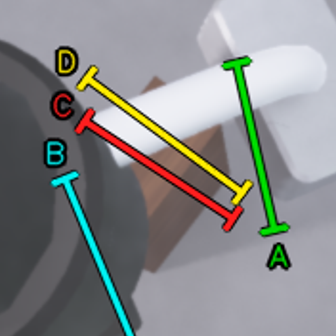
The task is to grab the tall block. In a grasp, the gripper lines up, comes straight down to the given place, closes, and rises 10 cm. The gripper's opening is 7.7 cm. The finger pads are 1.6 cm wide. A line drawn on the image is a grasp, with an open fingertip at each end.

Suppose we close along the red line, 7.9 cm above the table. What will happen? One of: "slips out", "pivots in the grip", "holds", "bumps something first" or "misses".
holds
